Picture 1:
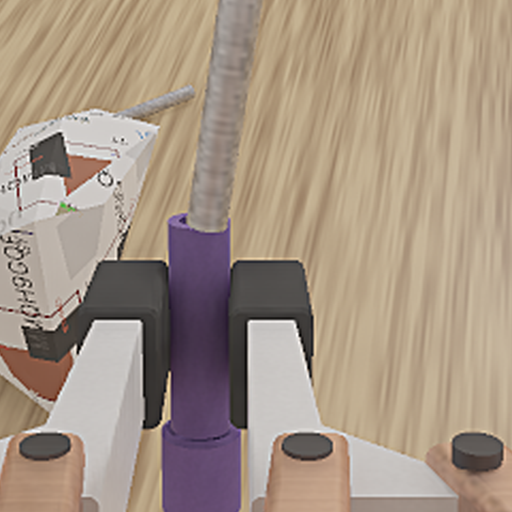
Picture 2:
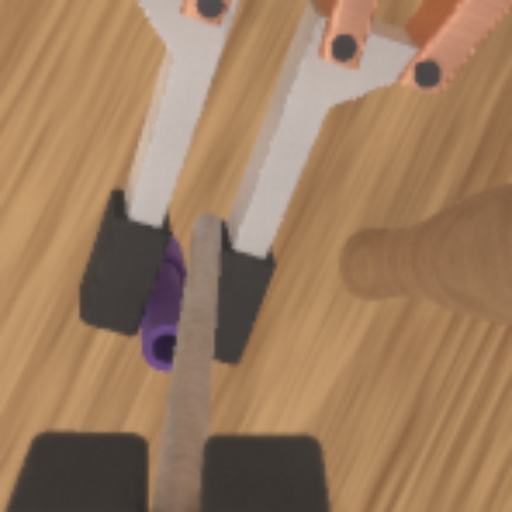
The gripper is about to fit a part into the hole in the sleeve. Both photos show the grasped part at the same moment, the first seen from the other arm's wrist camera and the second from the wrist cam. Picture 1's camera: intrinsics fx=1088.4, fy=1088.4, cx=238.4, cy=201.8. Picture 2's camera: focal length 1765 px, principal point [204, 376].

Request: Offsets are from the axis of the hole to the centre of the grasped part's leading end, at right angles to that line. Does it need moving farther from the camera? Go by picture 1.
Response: Yes.
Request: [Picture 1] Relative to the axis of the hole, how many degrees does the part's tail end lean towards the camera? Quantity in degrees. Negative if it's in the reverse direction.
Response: 7.0
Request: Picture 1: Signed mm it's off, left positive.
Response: -0.9 mm
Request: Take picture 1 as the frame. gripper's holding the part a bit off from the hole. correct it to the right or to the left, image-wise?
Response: to the left
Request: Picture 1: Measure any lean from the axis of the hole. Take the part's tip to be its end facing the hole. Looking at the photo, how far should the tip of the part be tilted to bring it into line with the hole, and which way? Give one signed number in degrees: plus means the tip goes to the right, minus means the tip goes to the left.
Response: 8.4°
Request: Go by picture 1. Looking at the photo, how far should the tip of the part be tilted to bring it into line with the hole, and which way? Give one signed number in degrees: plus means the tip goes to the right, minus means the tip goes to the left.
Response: 8.4°
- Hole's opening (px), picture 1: [199, 220]
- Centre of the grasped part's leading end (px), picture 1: [206, 224]
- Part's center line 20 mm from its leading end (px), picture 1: [232, 54]
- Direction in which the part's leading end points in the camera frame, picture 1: [-0.15, 0.92, 0.36]
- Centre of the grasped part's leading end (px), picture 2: [207, 227]
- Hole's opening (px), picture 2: [167, 348]
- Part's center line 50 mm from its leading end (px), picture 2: [200, 297]
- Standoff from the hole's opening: 6.6 mm
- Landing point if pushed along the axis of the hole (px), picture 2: [204, 213]
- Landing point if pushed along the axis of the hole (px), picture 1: [207, 279]
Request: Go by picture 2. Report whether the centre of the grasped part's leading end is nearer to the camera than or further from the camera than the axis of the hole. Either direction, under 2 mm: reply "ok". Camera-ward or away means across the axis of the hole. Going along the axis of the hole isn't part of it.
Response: Nearer
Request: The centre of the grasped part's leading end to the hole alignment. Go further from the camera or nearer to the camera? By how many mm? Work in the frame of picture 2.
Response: Further, 22.8 mm
